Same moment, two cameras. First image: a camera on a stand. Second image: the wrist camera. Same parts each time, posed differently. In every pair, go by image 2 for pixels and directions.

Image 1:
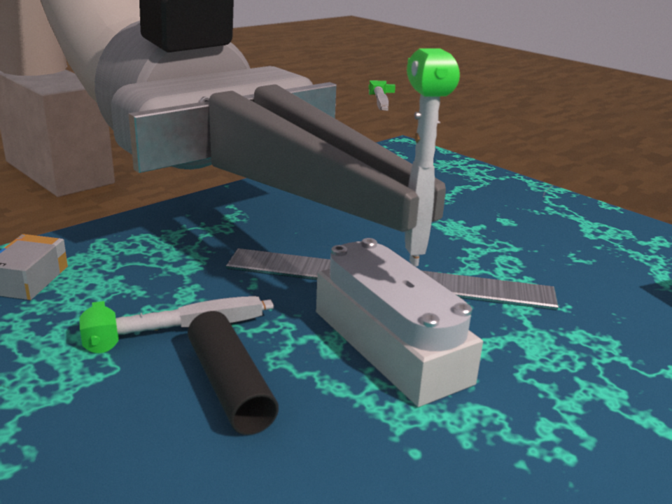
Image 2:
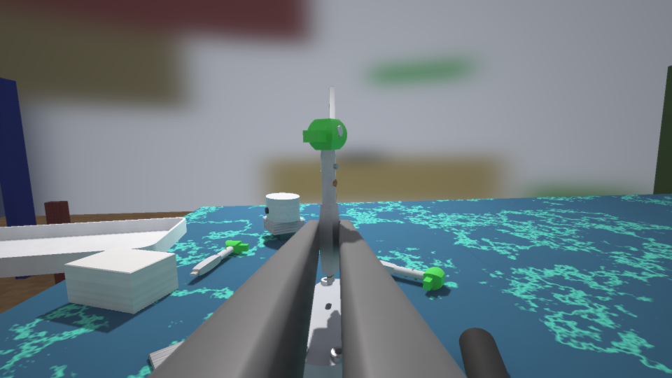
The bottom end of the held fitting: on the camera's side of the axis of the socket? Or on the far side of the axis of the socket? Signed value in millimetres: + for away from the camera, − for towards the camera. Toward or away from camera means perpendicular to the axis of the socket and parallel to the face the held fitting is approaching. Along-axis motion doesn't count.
3
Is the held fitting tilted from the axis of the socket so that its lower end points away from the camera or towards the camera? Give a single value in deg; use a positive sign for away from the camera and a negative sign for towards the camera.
1
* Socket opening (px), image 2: (328, 306)
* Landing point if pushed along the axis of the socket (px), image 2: (331, 303)
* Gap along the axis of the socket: 10 mm

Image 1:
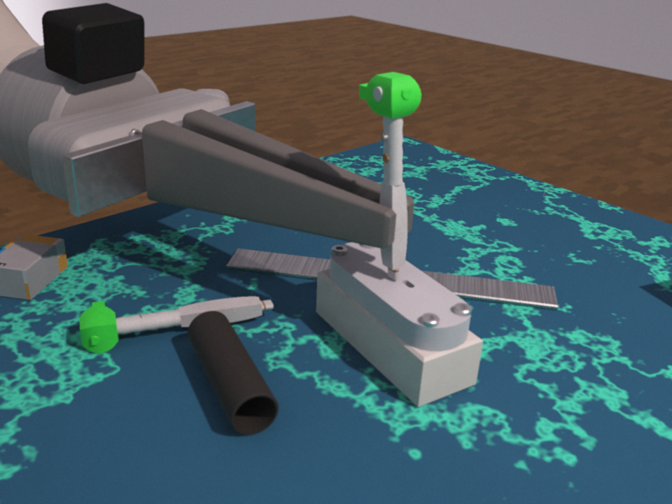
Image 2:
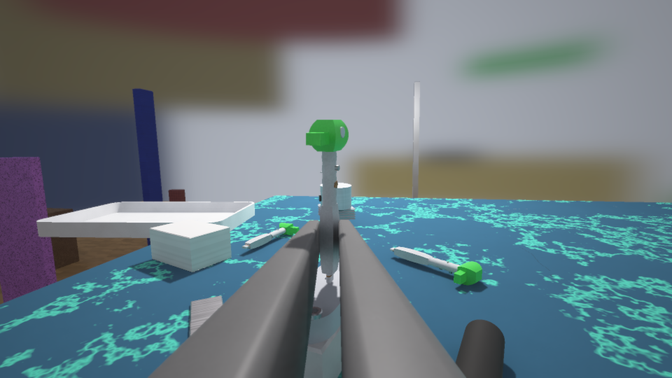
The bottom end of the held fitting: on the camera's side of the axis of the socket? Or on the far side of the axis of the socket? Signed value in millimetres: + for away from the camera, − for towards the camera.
-6
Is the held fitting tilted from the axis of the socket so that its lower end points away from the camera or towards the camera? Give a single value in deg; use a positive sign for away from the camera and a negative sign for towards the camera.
5
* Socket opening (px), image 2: (328, 277)
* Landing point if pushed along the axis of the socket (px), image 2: (330, 282)
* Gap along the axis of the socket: 1 mm

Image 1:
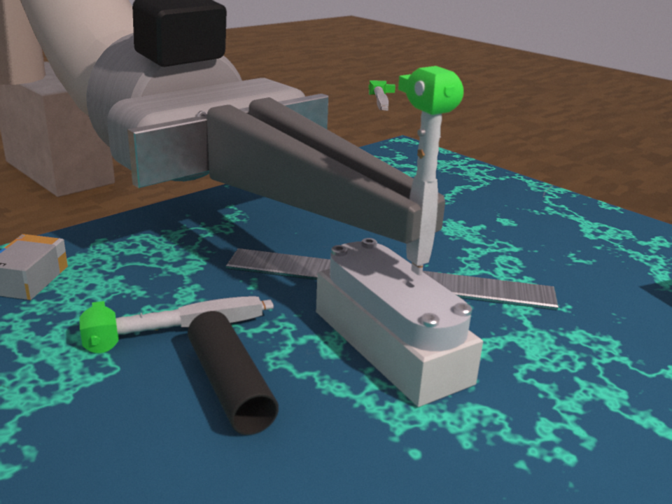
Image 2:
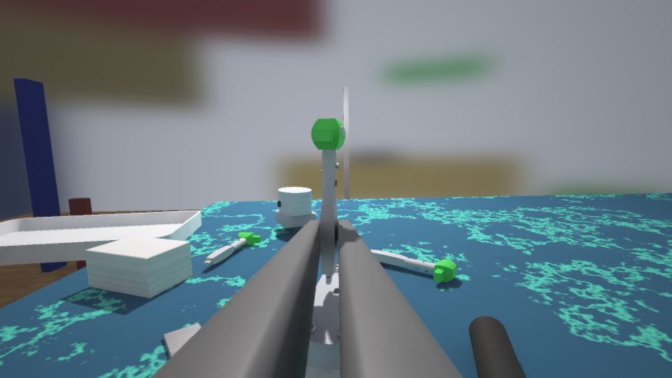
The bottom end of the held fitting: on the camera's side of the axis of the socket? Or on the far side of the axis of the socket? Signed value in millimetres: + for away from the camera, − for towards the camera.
1
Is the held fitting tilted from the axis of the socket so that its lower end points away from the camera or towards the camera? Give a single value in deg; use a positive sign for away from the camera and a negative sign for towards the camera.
0
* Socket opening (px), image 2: (336, 290)
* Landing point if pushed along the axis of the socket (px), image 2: (329, 290)
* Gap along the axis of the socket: 4 mm

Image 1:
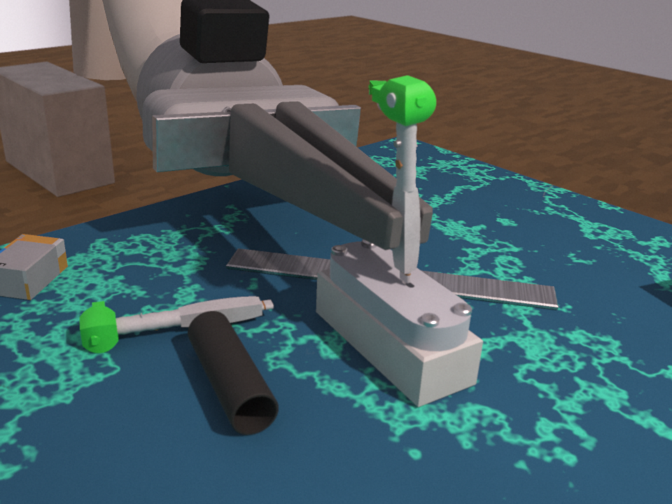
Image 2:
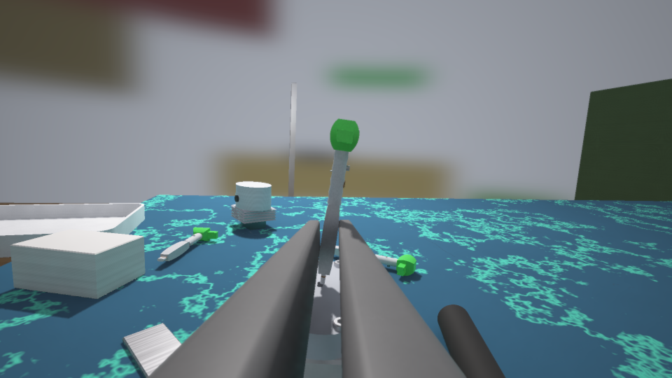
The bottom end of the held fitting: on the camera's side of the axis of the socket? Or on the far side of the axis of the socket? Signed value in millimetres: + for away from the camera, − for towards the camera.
-1
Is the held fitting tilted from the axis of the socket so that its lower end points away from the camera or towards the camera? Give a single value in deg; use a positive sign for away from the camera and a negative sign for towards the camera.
0
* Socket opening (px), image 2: (320, 284)
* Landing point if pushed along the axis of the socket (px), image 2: (322, 285)
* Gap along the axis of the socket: 2 mm

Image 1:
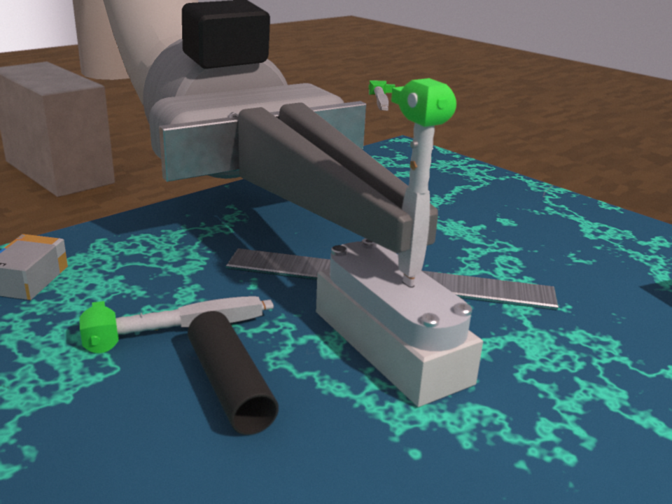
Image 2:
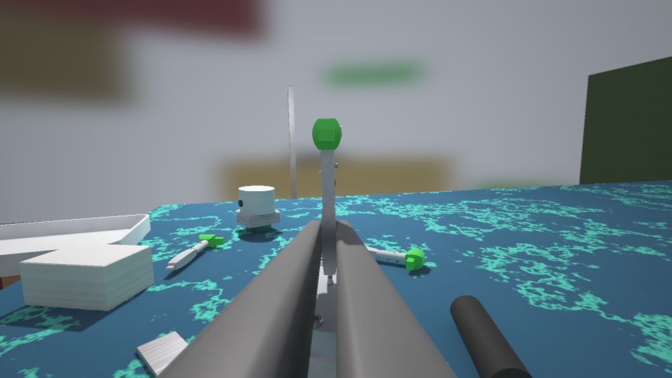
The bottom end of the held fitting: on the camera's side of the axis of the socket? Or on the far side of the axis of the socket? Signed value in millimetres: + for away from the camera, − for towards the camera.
0
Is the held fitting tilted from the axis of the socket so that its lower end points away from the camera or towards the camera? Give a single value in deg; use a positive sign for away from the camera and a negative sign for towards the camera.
0
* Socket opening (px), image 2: (330, 282)
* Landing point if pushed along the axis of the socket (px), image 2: (330, 282)
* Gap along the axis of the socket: 0 mm
